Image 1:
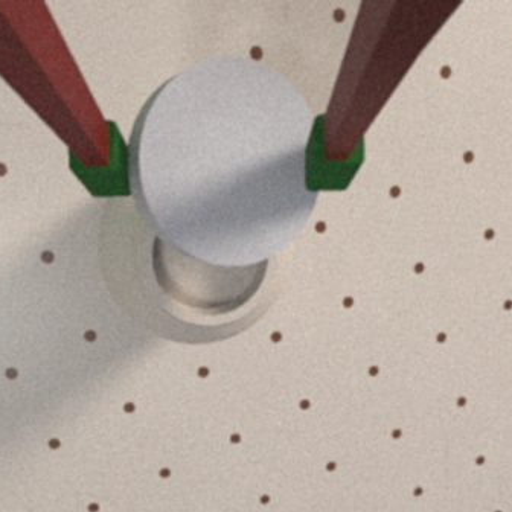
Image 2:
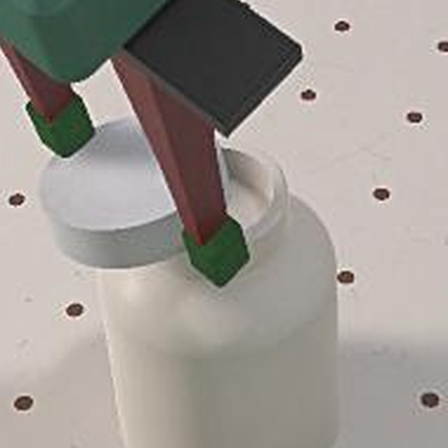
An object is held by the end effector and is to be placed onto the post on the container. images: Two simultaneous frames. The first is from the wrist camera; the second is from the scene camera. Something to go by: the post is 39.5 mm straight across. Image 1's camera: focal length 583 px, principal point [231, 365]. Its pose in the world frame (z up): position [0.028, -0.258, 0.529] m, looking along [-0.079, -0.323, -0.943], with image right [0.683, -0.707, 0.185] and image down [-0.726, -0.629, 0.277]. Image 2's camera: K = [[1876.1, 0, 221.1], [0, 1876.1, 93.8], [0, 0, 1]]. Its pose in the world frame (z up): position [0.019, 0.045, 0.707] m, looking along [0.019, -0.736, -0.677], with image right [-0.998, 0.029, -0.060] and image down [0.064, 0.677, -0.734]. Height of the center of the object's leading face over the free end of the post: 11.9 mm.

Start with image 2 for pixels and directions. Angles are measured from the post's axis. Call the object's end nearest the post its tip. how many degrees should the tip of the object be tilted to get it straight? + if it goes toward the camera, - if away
-9°
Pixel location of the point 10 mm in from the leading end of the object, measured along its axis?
[131, 176]
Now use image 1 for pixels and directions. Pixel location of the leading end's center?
[217, 168]
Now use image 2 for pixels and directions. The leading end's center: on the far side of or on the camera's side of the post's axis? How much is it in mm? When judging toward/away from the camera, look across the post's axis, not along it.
14.8 mm to the camera's side
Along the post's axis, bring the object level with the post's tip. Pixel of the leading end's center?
[145, 242]
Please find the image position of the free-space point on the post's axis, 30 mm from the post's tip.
[201, 105]
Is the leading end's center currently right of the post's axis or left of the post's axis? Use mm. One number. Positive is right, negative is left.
-17.4
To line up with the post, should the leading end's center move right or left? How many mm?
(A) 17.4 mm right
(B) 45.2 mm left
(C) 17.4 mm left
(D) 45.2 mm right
A
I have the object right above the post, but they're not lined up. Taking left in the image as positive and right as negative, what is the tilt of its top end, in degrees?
8°
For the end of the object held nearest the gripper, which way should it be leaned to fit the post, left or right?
right
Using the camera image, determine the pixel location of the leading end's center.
[141, 208]
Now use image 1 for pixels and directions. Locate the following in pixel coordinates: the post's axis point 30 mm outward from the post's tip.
[231, 271]
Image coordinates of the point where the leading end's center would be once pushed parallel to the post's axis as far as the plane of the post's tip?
[209, 170]
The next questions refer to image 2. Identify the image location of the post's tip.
[209, 192]
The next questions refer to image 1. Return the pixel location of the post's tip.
[211, 257]
